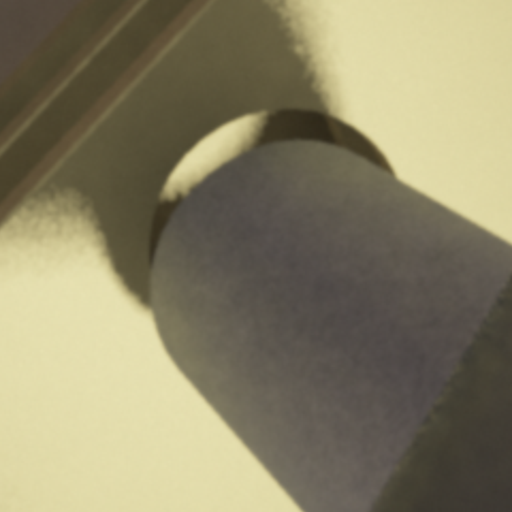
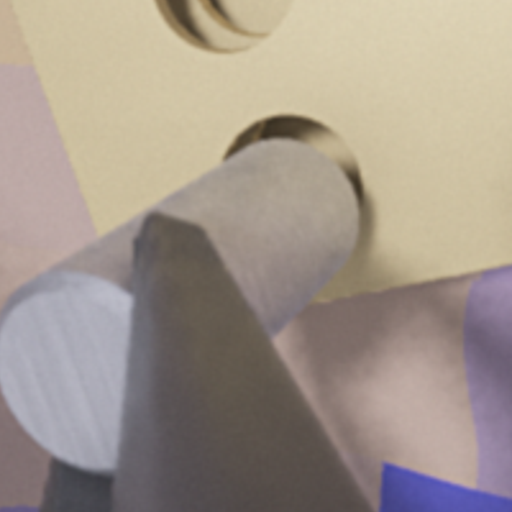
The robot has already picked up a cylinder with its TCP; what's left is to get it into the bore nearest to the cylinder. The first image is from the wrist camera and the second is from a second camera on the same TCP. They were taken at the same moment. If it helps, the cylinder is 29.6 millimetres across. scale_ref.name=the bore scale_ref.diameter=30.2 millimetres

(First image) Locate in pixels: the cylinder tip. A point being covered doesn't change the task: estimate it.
(281, 270)
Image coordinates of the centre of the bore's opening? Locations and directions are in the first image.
(282, 237)
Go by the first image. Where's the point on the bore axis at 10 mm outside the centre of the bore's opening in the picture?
(307, 263)
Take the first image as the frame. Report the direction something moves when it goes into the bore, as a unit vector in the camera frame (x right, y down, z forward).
[-0.44, -0.19, 0.88]
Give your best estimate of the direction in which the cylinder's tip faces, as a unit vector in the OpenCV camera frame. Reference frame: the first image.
[-0.49, -0.17, 0.86]
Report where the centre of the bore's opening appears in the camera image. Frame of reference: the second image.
(288, 189)
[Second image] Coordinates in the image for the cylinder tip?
(286, 213)
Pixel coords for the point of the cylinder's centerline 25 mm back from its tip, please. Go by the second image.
(236, 254)
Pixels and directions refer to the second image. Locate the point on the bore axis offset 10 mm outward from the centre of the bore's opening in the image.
(273, 203)
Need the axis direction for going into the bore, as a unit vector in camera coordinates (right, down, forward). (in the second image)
[0.42, -0.43, 0.80]
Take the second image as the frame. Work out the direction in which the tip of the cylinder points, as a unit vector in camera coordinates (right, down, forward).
[0.47, -0.41, 0.78]
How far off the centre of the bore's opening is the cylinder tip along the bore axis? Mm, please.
11.2 mm
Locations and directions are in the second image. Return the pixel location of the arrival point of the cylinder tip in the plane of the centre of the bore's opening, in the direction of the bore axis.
(302, 196)
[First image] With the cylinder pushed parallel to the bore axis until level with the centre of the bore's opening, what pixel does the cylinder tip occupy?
(254, 240)
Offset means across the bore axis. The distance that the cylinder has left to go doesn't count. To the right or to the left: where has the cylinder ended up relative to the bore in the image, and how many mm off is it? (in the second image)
To the right, 3.0 mm
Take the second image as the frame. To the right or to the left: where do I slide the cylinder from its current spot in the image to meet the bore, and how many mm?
To the left, 3.0 mm
